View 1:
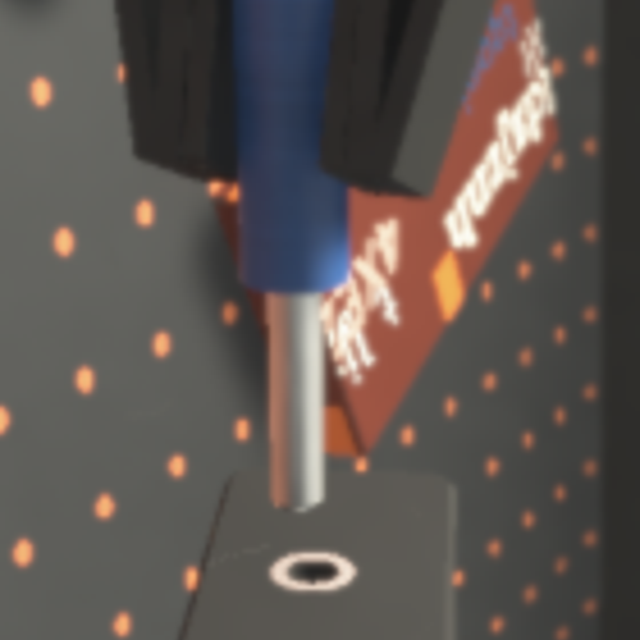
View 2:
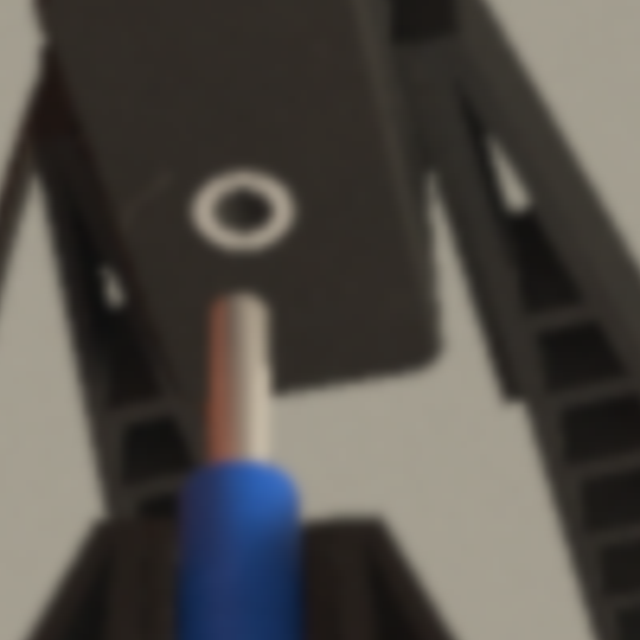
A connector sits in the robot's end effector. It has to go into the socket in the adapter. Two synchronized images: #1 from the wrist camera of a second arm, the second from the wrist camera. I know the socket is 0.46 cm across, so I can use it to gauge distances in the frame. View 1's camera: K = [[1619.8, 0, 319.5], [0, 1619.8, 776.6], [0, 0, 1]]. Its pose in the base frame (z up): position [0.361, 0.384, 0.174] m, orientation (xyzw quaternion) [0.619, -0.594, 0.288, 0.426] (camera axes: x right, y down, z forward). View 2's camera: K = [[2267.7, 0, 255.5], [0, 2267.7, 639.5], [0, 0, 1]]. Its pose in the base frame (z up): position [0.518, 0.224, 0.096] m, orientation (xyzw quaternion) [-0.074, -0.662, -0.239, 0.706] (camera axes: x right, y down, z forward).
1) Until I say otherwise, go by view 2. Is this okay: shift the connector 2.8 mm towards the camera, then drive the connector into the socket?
Yes. It's already straight, so go ahead.
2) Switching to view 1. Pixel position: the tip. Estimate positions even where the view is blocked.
[297, 503]
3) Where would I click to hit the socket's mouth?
[312, 571]
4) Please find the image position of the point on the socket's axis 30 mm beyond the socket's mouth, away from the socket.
[311, 203]
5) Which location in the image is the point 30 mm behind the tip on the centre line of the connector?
[292, 105]
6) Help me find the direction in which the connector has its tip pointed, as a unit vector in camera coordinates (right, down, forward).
[0.00, 0.83, 0.56]
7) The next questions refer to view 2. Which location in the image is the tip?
[238, 310]
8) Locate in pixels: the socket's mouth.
[243, 211]
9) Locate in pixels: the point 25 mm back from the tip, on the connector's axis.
[239, 582]
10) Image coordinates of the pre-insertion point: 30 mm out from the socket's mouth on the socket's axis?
[246, 526]
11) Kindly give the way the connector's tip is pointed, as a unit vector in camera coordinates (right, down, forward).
[-0.01, -0.79, 0.61]
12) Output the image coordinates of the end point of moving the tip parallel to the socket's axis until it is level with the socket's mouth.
[237, 240]
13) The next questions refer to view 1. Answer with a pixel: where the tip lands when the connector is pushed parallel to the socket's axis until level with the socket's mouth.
[297, 585]
